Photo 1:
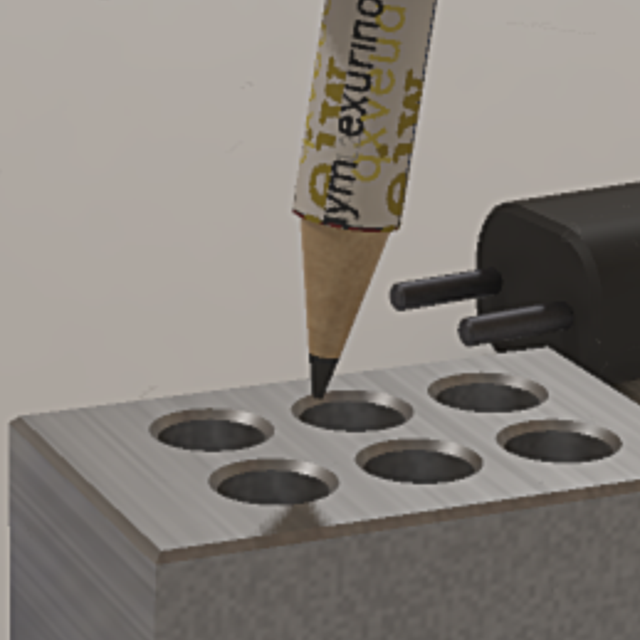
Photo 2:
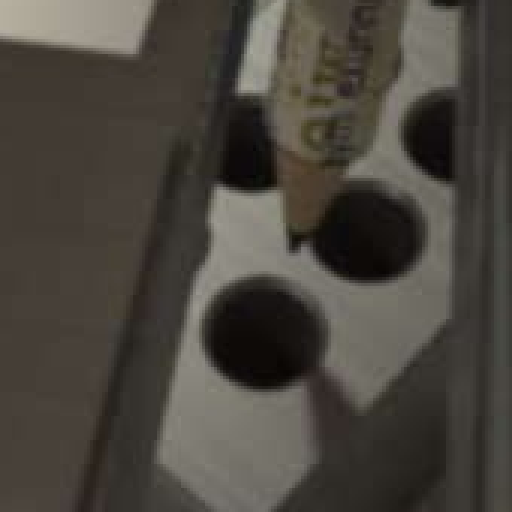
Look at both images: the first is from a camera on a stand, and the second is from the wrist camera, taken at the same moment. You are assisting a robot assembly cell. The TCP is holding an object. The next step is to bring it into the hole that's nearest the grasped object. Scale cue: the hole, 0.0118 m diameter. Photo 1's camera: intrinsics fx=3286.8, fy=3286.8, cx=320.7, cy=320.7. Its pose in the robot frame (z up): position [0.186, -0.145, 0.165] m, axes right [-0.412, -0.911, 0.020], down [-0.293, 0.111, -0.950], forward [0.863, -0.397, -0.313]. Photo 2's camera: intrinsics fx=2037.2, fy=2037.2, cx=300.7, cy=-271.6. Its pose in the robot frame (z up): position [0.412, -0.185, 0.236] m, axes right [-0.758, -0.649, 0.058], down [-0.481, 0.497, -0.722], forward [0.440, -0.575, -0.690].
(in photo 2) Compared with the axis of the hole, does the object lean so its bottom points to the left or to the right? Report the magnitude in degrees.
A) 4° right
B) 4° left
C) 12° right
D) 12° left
B
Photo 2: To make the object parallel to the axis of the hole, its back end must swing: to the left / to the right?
Left
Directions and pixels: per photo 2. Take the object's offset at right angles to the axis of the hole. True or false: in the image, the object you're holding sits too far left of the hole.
False
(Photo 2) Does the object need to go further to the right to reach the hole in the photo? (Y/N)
N
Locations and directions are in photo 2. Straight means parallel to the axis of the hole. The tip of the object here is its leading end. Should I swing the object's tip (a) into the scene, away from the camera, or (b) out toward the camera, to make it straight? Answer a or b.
a
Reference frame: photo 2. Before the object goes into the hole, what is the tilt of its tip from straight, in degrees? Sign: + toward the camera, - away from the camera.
+8°
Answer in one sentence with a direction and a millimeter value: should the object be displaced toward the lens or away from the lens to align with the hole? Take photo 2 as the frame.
It should be displaced 5.1 mm toward the lens.
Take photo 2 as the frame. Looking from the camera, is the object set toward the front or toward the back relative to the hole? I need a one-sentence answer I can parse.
It is set toward the back.
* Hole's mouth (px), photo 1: (273, 481)
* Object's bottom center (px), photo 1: (317, 398)
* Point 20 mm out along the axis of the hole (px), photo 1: (276, 298)
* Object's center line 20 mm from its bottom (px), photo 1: (347, 212)
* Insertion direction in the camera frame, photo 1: [-0.02, 0.95, 0.31]
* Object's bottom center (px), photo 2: (293, 250)
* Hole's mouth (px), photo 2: (265, 332)
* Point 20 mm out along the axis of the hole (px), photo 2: (274, 226)
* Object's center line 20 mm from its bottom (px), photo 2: (321, 117)
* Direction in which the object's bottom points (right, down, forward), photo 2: [-0.14, 0.80, 0.58]
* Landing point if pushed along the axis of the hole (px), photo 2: (289, 291)
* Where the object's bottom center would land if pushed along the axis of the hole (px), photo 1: (316, 470)
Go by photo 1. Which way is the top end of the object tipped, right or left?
It's tipped right.
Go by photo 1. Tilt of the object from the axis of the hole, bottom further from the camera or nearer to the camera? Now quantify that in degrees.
Nearer, 5°
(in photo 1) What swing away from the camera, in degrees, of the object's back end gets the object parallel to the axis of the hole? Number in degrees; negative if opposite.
-5
